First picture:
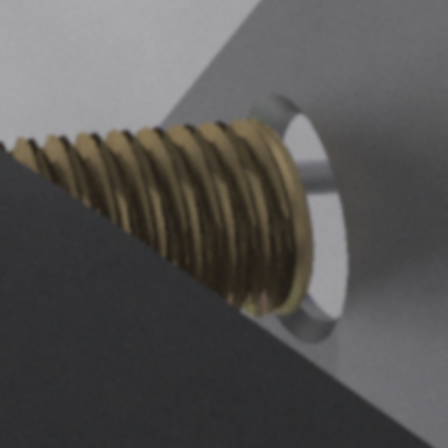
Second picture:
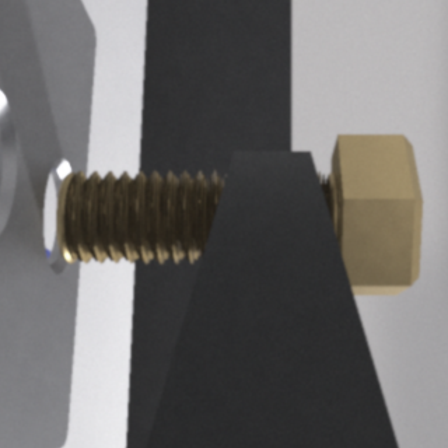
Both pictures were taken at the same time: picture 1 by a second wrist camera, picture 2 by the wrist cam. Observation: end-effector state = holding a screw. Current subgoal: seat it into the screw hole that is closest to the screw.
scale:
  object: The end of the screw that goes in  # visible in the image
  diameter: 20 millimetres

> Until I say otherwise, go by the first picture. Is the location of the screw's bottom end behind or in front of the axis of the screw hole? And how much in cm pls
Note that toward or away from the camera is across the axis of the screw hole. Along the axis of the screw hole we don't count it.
in front, 0.02 cm

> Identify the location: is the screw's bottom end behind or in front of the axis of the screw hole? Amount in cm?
in front, 0.02 cm

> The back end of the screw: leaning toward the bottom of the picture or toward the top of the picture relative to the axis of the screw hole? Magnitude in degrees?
down, 1°
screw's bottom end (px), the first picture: (272, 214)
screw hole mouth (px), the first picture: (287, 216)
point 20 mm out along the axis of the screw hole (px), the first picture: (88, 229)
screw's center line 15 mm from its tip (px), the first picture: (123, 226)
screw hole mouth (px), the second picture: (60, 215)
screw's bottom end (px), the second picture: (67, 217)
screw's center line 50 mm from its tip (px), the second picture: (302, 217)
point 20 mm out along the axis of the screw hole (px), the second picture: (154, 216)
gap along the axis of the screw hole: 0.15 cm
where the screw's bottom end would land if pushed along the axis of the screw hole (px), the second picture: (60, 217)
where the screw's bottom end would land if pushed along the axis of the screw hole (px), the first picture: (287, 213)

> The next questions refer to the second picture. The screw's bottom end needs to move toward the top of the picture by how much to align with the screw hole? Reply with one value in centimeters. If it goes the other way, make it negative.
0.03

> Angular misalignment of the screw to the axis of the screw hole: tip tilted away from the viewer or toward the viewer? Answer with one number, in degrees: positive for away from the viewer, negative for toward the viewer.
1
